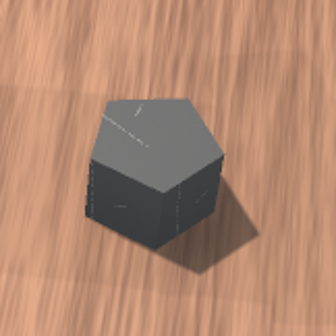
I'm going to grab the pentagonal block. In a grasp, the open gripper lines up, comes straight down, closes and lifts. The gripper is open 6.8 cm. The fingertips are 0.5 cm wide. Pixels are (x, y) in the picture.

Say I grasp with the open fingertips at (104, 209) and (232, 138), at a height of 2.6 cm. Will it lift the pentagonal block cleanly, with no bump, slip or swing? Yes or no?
Yes
